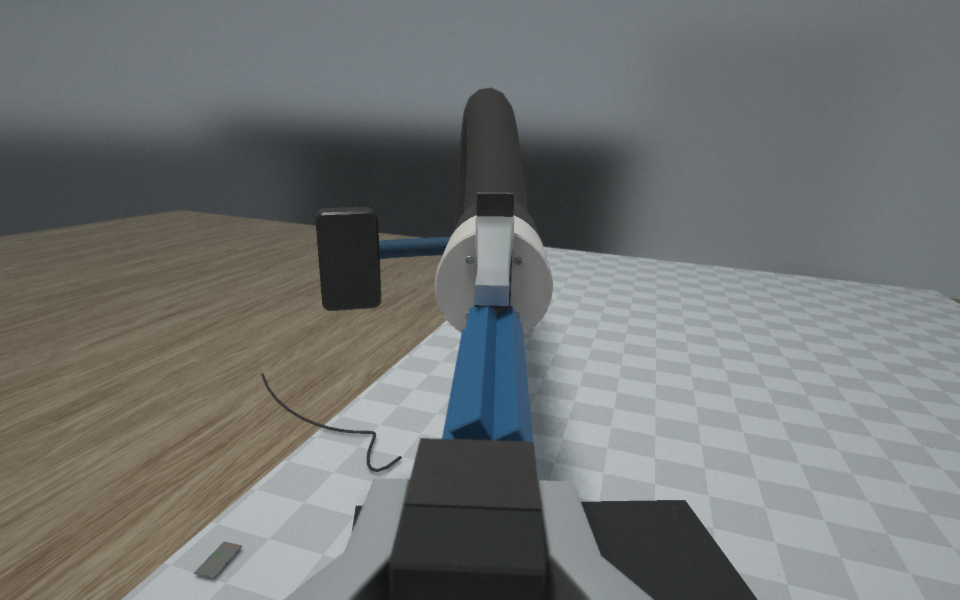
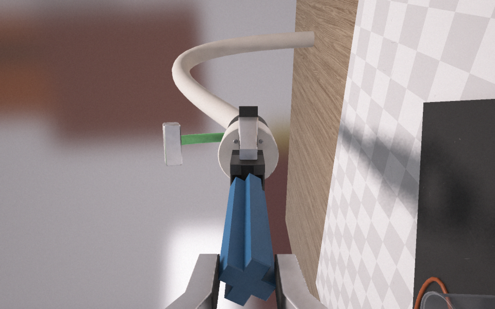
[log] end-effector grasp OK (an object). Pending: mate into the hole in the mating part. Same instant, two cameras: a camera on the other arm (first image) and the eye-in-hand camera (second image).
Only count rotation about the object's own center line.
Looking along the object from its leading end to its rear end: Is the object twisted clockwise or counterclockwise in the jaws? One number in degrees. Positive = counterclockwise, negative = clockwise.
29

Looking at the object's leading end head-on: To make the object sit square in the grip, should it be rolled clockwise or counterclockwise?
Clockwise

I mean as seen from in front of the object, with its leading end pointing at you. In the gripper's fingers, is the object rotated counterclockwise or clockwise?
Counterclockwise

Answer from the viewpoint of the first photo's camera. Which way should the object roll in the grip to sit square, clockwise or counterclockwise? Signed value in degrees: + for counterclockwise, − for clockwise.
-29

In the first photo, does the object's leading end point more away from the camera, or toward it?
Toward
